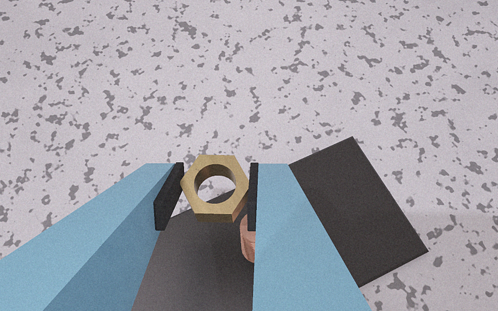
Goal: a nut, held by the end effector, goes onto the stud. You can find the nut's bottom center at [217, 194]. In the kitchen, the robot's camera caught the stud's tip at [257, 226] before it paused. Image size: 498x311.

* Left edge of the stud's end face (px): [240, 227]
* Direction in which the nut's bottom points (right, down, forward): [0.01, 0.40, 0.92]

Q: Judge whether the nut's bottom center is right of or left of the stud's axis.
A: Left

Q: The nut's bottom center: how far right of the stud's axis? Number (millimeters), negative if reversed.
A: -8.3

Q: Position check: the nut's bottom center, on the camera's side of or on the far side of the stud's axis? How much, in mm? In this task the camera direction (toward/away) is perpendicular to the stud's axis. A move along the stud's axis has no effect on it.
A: Far side, 5.7 mm
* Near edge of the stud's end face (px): [258, 242]
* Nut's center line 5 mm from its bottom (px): [215, 186]
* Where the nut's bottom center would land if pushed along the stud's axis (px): [219, 205]
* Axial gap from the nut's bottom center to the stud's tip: 7.5 mm
